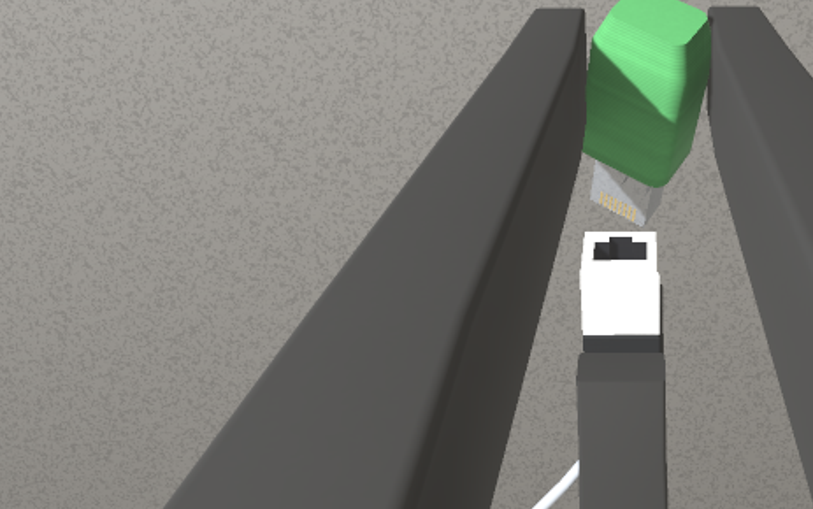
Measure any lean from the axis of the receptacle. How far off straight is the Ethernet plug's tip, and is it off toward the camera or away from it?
19.0°, away from the camera
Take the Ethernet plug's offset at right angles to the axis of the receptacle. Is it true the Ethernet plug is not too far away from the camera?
Yes
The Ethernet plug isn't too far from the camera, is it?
No, it isn't.
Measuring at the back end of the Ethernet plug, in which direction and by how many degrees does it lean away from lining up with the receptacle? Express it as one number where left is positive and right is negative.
-7.5°
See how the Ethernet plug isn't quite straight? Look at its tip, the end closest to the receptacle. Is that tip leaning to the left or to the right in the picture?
Left
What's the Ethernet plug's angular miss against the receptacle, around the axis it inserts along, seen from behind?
27.5 degrees clockwise
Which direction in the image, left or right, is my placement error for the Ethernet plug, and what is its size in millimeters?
Right, 1 mm
